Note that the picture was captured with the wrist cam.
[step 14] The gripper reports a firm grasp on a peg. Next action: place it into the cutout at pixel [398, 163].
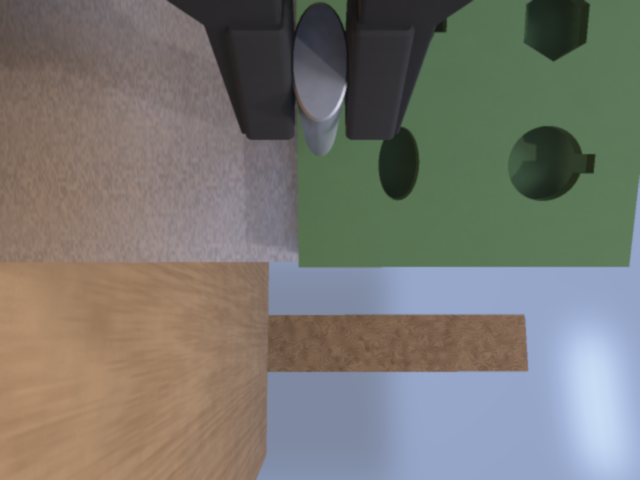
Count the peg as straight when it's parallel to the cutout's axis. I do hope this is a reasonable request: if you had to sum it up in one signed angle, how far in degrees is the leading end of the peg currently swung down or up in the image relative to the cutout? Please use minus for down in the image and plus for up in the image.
-8°
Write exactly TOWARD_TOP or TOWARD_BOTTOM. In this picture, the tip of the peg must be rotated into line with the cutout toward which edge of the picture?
TOWARD_TOP
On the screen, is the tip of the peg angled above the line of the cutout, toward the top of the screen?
No
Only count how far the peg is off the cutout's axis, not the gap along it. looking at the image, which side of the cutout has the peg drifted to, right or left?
left
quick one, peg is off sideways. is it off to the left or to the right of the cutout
to the left
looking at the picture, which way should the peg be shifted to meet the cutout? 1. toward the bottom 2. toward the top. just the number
1
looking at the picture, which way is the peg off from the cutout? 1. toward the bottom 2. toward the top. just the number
2
